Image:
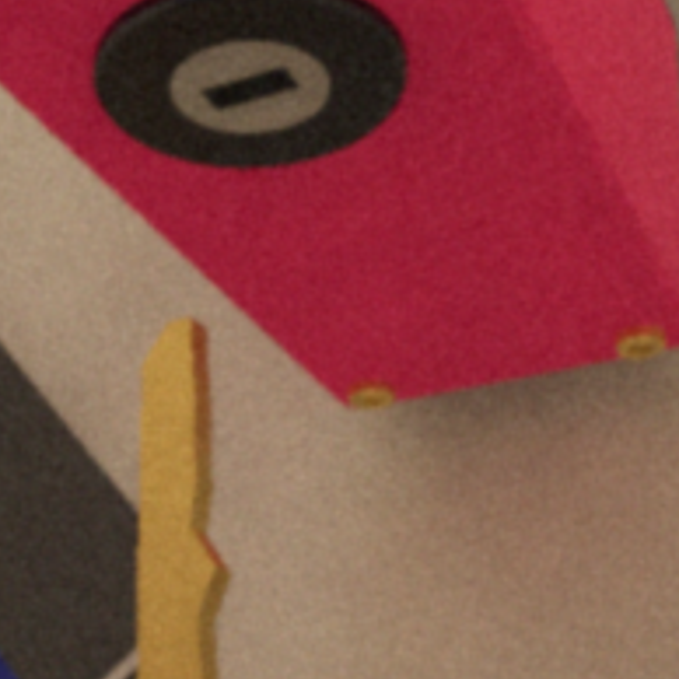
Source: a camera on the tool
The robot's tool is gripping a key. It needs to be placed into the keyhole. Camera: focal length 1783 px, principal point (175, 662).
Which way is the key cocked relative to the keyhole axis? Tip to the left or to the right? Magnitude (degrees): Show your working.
Tip at (187, 325)
20 mm back along its center line: (186, 576)
If it were straight, that would be at (186, 576)
The difference has a component of 0.0 px to the left
At about 13.7 px/mm, that's 0.0 / 13.7 = 0.0 mm
Its rear end leans asin(0.0 / 20) = 0° that way
Final answer: 0 degrees

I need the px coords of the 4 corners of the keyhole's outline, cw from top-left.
(198, 90), (284, 65), (301, 86), (216, 110)

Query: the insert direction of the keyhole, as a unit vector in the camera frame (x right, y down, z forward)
[0.01, -0.96, 0.26]

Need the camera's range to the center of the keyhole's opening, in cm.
14.9 cm

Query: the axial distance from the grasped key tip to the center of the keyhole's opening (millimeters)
21.1 mm

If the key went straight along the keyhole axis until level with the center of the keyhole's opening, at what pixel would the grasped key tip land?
(189, 81)

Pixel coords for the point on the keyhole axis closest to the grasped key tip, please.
(250, 331)
